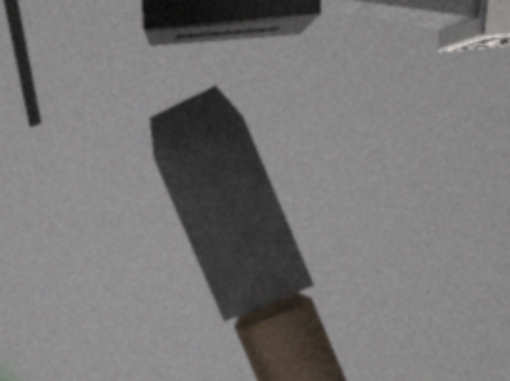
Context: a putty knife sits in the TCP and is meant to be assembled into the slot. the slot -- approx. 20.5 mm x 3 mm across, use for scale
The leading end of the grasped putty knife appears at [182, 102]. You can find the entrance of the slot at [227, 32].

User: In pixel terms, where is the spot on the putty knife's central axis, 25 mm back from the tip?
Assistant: [230, 215]
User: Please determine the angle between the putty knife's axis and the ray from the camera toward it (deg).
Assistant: 74 deg
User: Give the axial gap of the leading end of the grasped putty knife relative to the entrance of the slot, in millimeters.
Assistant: 13 mm
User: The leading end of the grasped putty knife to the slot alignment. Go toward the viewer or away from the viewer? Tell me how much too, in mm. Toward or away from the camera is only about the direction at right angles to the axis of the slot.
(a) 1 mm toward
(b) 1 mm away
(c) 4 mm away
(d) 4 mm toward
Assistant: c
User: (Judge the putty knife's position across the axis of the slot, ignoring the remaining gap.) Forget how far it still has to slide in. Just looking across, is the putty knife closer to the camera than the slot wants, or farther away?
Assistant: closer
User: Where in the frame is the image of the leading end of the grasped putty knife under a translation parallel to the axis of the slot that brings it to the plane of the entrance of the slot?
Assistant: [180, 32]
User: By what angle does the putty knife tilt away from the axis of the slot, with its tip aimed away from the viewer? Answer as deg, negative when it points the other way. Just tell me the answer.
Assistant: +11
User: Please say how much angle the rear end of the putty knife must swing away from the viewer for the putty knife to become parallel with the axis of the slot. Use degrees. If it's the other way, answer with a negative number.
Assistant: +11
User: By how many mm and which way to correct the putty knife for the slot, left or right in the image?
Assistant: 9 mm right
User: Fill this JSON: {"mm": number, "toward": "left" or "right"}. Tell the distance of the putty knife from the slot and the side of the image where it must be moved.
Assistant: {"mm": 9, "toward": "right"}
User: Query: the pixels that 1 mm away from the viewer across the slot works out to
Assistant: 1.1
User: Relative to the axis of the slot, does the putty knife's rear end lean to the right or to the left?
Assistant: right
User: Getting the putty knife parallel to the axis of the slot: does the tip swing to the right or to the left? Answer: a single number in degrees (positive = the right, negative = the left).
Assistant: +22
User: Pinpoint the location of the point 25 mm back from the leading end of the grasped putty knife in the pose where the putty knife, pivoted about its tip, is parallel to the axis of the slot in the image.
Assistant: [186, 225]
